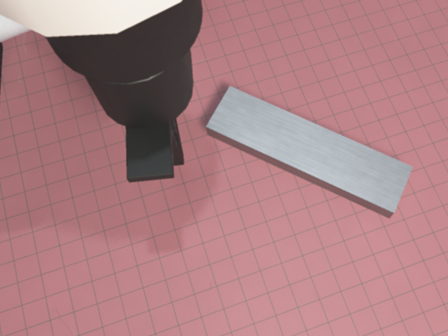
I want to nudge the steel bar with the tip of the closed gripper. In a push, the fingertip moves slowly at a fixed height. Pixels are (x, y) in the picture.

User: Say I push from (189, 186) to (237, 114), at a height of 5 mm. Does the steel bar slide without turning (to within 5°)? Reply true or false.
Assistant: false
